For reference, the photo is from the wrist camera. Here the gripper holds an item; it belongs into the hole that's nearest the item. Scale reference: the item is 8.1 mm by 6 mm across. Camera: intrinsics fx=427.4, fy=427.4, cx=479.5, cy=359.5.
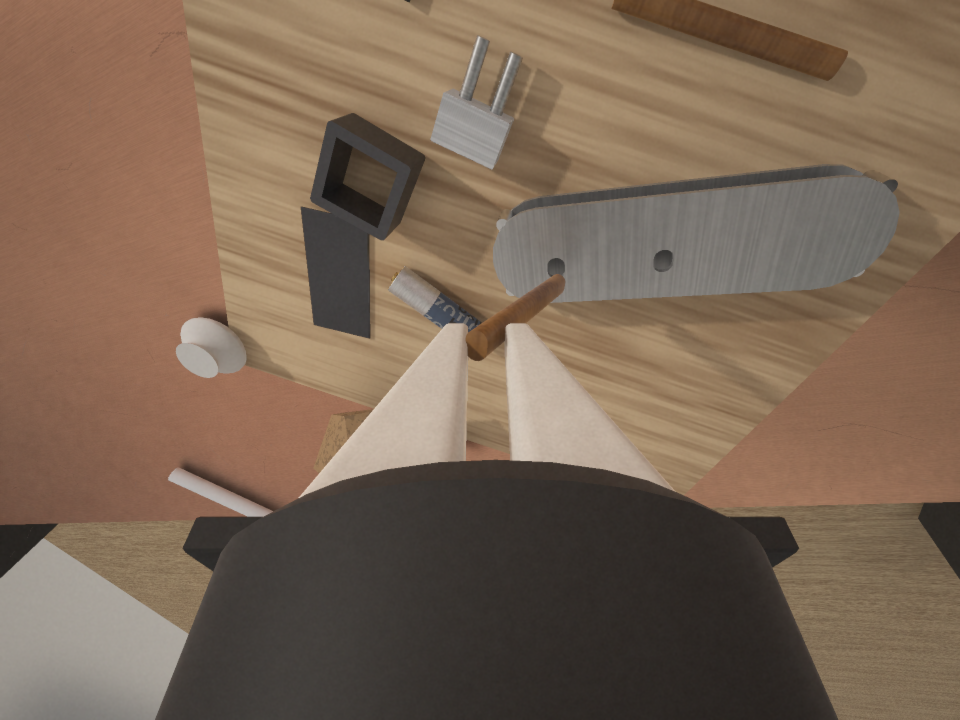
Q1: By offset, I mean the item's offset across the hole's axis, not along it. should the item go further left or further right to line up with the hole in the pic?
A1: further left
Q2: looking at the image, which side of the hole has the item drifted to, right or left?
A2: right
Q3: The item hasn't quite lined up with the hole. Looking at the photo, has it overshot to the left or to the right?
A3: It has overshot to the right.
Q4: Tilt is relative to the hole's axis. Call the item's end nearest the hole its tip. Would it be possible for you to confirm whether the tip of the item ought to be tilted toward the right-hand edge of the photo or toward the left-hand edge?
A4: It ought to be tilted toward the left-hand edge.
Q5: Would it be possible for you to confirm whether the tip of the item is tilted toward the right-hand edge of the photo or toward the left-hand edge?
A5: It is tilted toward the right-hand edge.
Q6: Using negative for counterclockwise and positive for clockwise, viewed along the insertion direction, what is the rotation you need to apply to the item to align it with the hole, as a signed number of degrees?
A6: -10°
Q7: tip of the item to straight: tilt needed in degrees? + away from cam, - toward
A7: -14°
